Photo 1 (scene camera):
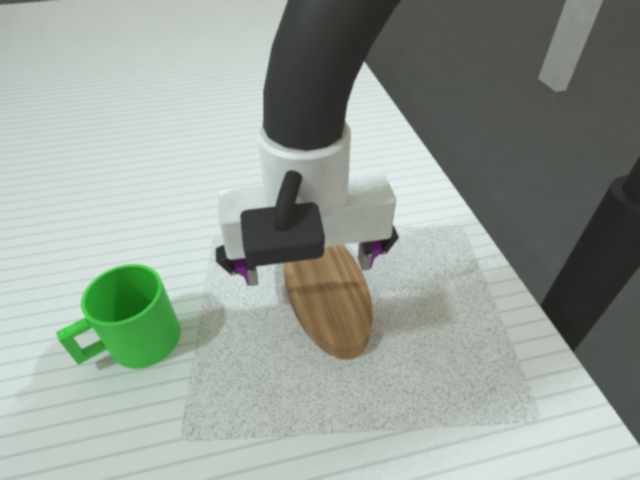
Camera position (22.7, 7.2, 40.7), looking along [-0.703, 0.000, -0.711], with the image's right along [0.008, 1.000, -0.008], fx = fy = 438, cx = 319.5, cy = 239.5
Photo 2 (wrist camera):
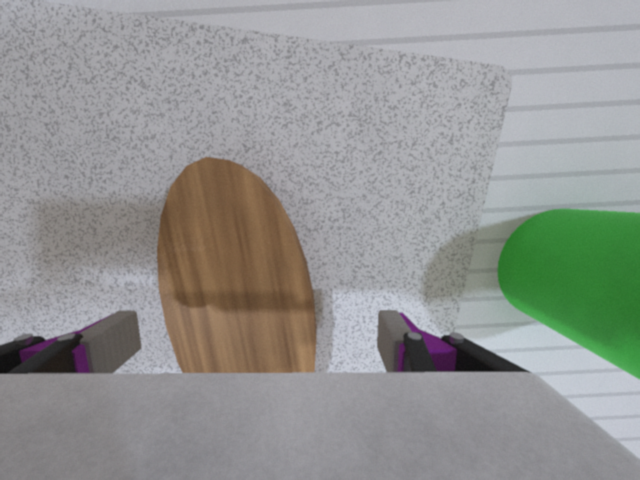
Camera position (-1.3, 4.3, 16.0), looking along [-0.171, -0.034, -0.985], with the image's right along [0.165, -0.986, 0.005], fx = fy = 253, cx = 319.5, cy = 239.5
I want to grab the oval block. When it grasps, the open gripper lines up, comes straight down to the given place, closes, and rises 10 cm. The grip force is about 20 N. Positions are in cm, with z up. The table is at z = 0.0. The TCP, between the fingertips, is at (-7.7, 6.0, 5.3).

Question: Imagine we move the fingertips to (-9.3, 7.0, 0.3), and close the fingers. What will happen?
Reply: It's held firmly, and lifts cleanly.
